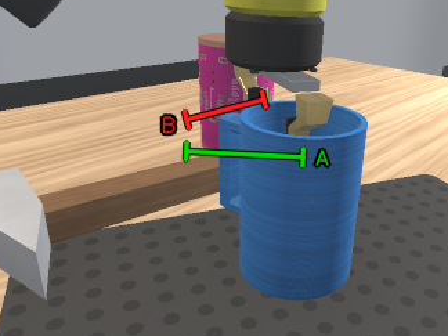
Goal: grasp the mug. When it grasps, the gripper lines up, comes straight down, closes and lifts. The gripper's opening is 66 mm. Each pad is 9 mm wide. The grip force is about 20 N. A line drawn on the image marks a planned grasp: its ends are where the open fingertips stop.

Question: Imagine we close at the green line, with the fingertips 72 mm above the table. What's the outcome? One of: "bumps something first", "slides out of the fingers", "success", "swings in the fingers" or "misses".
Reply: success
